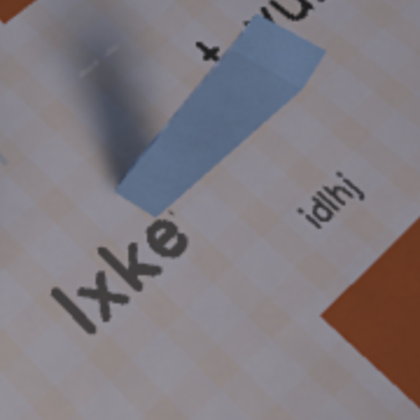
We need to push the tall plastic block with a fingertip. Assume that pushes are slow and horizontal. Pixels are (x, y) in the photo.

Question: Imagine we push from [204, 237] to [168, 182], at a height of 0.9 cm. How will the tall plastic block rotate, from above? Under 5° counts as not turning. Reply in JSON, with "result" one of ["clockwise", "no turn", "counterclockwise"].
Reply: {"result": "counterclockwise"}
